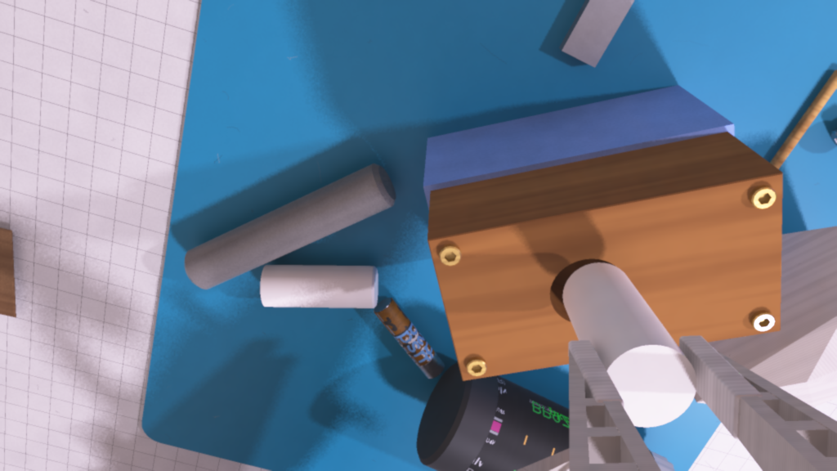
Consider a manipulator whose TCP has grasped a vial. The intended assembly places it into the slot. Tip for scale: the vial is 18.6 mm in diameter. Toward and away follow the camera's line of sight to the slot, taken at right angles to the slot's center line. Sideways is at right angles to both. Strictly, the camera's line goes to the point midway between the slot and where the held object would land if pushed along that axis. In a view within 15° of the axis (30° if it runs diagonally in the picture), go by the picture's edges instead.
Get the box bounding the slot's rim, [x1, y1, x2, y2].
[549, 258, 627, 324]
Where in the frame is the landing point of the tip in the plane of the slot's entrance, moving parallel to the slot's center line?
(589, 276)
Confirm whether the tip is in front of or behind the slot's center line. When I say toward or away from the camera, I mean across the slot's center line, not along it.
in front
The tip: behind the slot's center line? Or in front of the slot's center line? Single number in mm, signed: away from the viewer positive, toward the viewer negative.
-5
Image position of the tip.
(596, 293)
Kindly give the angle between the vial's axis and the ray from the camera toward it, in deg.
25 degrees
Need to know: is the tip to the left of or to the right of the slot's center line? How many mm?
right, 2 mm
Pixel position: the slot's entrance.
(588, 292)
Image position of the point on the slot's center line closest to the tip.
(595, 310)
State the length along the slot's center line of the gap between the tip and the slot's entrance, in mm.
9 mm
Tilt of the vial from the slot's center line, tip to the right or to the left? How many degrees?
left, 3 degrees
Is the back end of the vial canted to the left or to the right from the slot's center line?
right
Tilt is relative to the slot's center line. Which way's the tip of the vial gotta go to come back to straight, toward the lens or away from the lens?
Toward
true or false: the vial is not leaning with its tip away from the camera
false
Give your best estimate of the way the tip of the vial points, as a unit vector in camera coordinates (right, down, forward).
[0.05, -0.30, 0.95]
